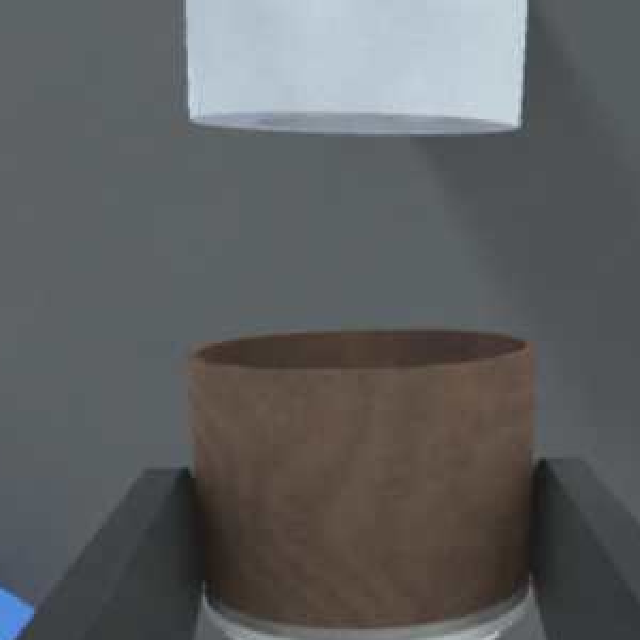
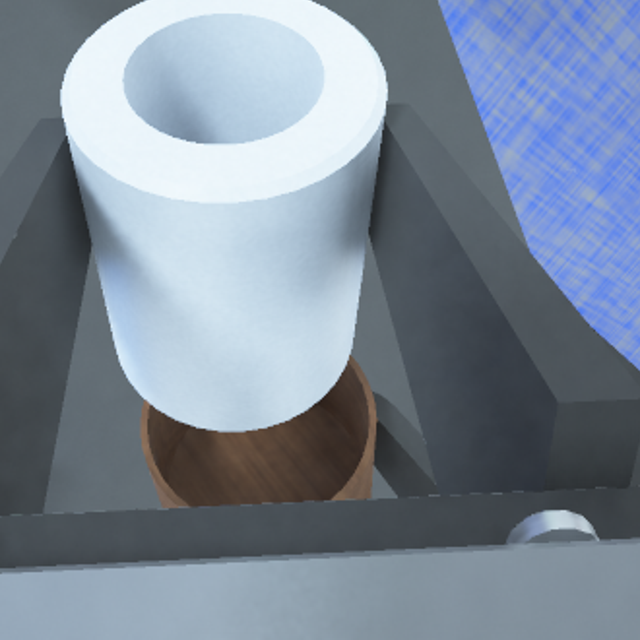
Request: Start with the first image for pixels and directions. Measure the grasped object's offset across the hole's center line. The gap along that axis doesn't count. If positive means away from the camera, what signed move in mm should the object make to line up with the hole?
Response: -3.6 mm
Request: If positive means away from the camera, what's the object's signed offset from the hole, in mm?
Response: +3.6 mm
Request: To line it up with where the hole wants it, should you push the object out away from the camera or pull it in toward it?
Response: Pull in
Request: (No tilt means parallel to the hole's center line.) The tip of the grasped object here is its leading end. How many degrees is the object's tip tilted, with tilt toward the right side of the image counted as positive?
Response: -3°
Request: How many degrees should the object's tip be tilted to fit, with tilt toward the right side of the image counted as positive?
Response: 3°
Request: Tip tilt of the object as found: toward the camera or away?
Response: As found, the tip is tilted 2° away from the camera.
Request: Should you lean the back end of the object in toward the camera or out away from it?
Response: away
